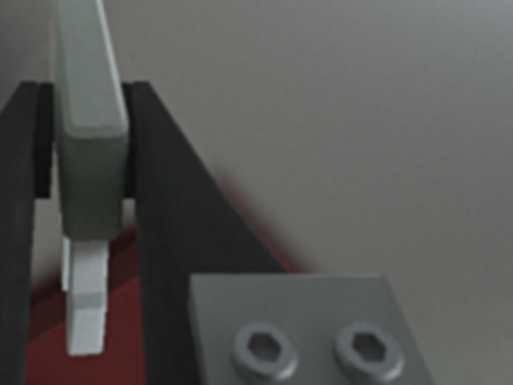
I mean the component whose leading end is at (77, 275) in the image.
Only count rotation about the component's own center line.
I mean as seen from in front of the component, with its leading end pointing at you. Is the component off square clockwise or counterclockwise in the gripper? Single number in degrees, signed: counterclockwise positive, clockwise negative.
-5
